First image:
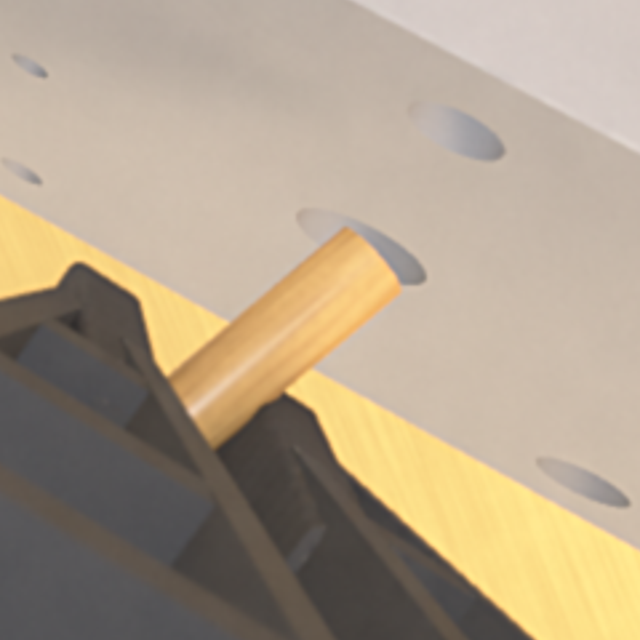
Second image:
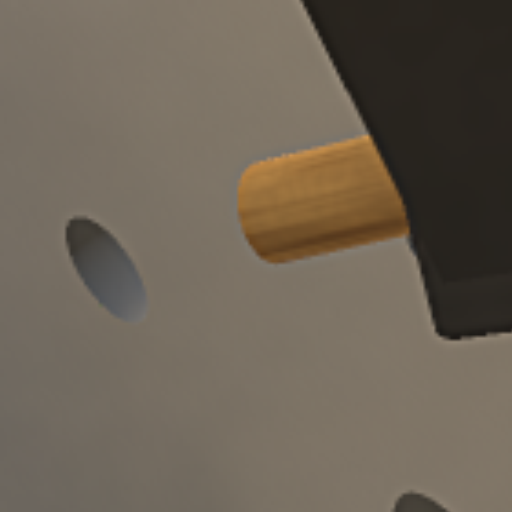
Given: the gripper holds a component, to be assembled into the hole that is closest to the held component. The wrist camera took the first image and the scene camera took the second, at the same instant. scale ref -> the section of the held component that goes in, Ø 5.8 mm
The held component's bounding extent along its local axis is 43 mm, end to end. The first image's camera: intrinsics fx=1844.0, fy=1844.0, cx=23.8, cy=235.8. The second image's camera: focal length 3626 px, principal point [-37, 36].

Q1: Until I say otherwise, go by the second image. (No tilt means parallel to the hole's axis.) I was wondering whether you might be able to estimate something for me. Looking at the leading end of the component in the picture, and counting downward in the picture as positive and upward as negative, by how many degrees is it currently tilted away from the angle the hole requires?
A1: -17°
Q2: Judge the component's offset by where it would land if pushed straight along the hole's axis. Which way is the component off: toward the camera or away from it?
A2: Away from the camera, 1 mm.
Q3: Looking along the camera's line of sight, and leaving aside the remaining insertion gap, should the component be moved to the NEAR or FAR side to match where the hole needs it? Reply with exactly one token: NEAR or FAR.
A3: NEAR
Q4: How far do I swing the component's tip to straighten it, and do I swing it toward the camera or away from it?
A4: 14°, toward the camera
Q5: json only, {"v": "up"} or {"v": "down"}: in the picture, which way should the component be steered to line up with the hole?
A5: {"v": "up"}
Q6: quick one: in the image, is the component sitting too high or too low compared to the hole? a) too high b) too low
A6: b
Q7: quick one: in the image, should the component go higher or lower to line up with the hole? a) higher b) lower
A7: a
